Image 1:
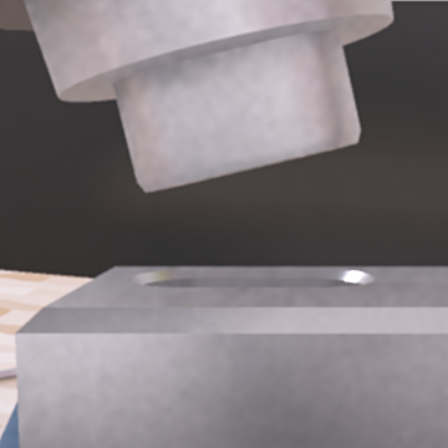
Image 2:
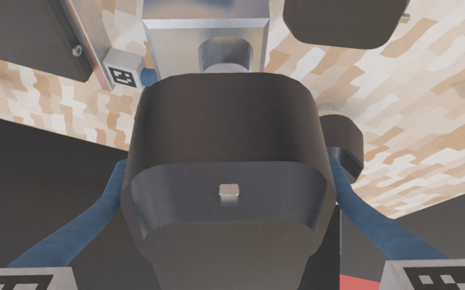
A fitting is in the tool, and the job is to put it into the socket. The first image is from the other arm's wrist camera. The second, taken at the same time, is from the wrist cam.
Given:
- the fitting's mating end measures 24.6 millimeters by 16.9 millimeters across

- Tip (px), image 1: (251, 167)
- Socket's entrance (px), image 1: (252, 277)
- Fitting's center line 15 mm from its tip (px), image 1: (219, 29)
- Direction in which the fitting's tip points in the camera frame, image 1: [0.23, 0.96, 0.15]
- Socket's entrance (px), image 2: (225, 62)
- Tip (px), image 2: (226, 90)
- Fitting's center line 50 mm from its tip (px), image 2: (229, 218)
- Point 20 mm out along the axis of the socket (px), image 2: (226, 110)
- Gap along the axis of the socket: 0.0121 m
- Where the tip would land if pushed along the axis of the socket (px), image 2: (225, 62)
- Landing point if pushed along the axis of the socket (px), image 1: (252, 277)

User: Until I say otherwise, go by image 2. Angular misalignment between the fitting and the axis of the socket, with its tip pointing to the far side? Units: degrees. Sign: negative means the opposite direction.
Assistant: 13

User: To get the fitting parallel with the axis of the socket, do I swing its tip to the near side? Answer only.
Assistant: Yes

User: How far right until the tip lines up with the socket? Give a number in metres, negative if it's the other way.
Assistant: 0.0000
